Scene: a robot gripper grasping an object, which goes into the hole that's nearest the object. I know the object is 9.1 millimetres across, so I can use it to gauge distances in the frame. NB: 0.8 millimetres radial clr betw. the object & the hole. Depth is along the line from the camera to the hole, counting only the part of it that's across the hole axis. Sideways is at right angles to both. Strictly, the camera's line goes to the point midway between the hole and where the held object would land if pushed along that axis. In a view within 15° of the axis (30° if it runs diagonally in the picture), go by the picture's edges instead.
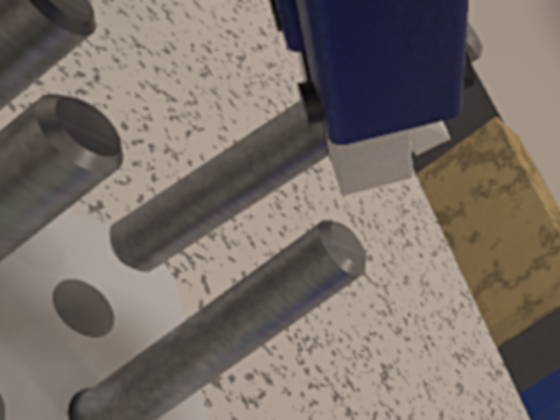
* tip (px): (127, 250)
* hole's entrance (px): (84, 307)
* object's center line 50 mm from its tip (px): (398, 73)
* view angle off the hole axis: 52 deg
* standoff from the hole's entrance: 12 mm
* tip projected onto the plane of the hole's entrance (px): (73, 291)

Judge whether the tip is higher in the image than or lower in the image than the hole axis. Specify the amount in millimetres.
higher, 3 mm

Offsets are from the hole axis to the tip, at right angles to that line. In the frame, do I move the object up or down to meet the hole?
down

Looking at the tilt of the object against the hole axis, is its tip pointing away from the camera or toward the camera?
toward

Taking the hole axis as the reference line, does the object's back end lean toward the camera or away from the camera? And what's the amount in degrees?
away, 4 deg

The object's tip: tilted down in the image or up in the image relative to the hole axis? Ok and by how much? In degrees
up, 4 deg
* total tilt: 5 deg
